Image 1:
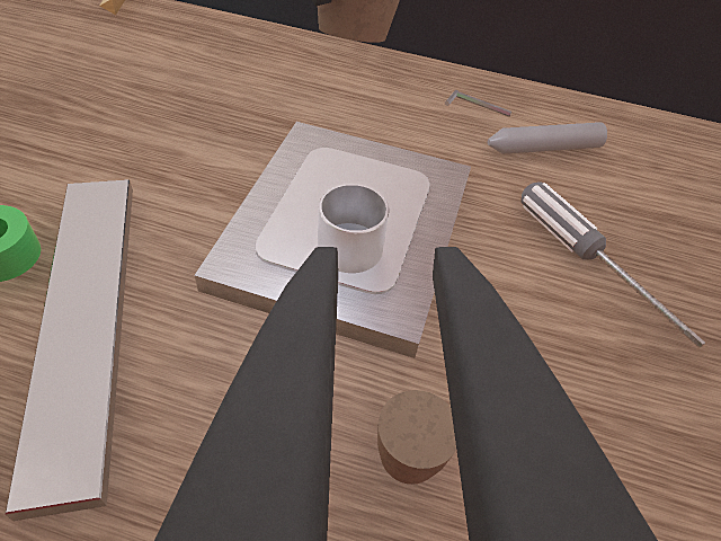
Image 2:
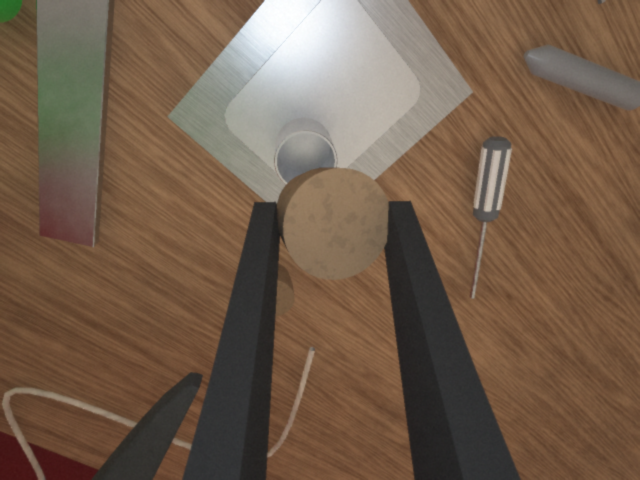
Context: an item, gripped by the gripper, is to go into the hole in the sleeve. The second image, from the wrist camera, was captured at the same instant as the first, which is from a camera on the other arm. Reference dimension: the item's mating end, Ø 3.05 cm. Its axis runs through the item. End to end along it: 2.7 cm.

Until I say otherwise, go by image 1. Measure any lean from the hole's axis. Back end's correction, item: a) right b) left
b
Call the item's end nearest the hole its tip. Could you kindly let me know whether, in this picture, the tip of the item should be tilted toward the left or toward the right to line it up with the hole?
The tip should be tilted toward the right.
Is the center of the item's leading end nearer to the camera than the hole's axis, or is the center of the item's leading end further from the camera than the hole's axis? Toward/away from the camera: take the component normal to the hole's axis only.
Further
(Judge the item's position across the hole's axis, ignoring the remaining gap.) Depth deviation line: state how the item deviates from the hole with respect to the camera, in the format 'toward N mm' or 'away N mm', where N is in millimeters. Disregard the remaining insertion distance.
away 8.2 mm
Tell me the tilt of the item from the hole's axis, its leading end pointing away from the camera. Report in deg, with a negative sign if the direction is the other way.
-18
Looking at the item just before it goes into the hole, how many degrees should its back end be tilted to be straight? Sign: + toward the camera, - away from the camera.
+18°
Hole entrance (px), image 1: [354, 207]
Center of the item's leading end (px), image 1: [352, 33]
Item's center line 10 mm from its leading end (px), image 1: [356, 5]
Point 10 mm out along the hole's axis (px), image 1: [355, 191]
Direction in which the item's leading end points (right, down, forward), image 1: [-0.15, 0.84, 0.52]
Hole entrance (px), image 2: [306, 162]
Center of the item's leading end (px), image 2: [312, 209]
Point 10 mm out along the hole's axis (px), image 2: [306, 168]
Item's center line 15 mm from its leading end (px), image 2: [326, 217]
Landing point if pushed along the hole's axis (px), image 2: [303, 143]
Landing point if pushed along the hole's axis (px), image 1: [341, 194]
